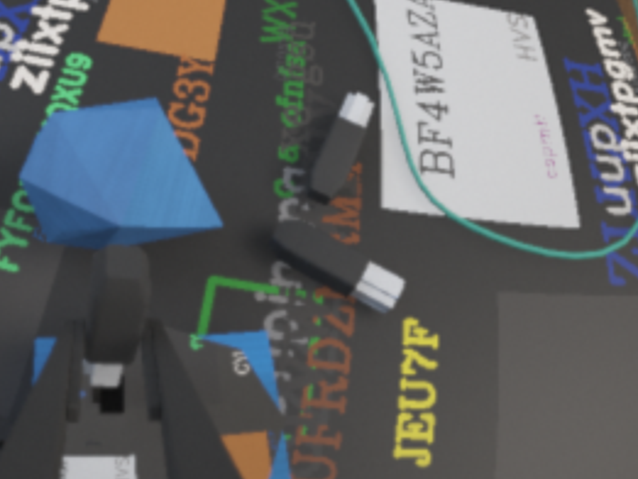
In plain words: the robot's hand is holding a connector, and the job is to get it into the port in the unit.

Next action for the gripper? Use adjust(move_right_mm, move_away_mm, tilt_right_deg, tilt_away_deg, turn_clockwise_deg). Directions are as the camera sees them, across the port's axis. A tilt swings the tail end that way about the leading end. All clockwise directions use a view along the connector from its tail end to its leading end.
adjust(1.7, -4.5, -5, -3, 0)
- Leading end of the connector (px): [104, 367]
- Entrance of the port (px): [111, 394]
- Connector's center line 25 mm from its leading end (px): [113, 321]
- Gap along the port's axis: 10.0 mm
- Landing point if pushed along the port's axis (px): [105, 380]
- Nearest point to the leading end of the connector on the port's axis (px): [111, 381]
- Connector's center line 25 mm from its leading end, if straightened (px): [103, 327]
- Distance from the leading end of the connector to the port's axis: 4.8 mm
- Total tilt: 6 deg
